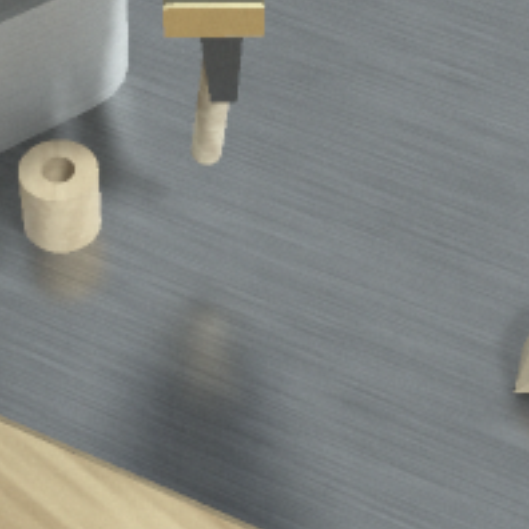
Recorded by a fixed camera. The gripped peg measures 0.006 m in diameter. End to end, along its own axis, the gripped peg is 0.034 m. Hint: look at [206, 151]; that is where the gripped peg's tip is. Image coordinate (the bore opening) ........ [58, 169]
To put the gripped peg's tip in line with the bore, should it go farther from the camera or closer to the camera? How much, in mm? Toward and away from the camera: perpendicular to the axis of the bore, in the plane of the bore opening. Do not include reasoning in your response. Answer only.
Farther, 4.1 mm
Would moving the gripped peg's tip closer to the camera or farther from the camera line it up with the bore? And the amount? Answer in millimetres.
Farther, 4.1 mm
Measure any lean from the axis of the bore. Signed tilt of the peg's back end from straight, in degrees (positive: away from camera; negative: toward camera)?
-7°
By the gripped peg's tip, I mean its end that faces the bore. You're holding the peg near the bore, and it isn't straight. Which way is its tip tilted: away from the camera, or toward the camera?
away
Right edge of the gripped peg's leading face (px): [221, 151]
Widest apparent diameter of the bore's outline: 34 px
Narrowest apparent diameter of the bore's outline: 26 px
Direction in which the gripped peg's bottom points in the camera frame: [-0.06, 0.51, 0.86]
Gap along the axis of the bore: 9.1 mm
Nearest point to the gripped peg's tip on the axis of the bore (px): [55, 140]
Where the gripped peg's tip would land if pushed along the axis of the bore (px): [205, 181]
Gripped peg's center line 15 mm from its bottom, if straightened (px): [207, 100]
